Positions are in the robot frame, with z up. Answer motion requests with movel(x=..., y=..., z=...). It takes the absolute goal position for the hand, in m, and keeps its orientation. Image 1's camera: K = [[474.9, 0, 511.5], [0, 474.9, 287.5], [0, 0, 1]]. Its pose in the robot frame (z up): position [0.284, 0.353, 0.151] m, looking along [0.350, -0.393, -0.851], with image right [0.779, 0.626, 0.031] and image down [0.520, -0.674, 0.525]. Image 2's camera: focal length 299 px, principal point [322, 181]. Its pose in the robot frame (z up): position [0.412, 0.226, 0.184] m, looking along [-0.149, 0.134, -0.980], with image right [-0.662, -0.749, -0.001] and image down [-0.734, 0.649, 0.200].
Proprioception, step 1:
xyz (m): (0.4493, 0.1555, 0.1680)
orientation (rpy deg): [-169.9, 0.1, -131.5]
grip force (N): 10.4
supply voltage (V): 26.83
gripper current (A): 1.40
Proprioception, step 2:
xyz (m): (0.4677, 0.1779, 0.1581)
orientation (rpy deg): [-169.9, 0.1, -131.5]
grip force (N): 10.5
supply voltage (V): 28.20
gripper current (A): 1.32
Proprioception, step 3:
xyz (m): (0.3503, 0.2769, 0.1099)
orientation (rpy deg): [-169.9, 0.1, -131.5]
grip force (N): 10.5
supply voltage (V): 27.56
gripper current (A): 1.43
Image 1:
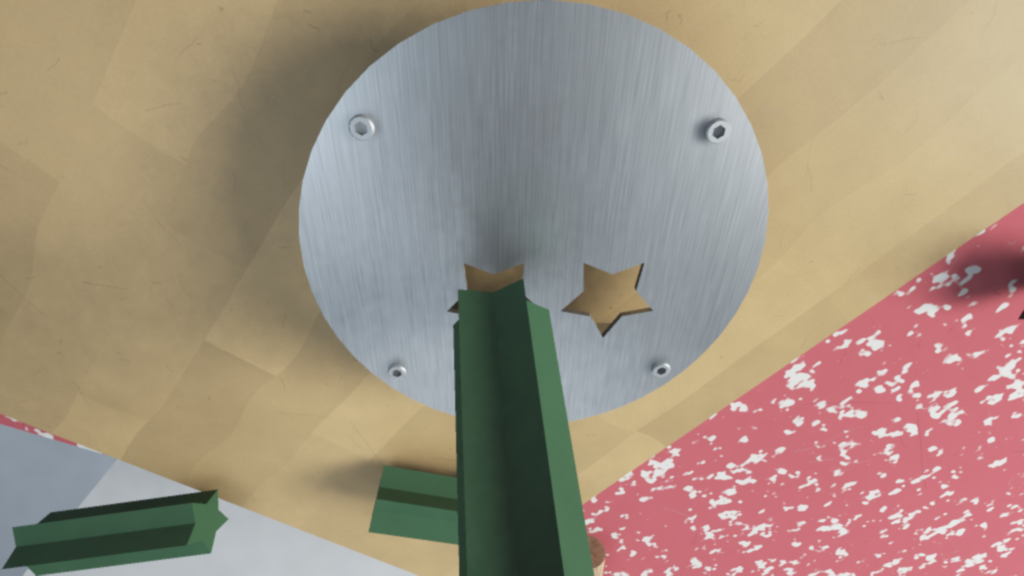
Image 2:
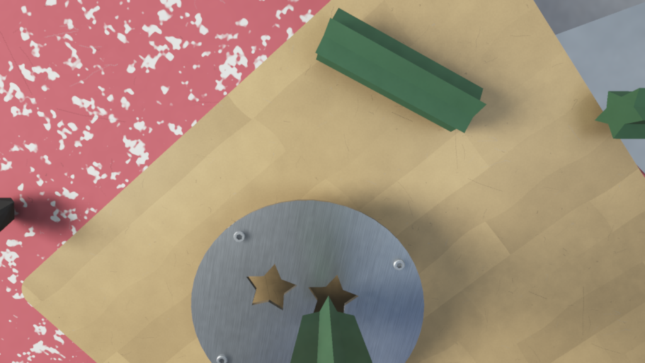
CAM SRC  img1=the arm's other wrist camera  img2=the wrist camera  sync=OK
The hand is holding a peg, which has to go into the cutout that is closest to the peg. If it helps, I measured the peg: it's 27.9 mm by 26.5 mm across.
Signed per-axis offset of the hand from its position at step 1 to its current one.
(-0.0990, 0.1214, -0.0581)

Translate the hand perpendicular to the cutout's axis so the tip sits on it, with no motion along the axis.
movel(x=0.3530, y=0.2714, z=0.1099)
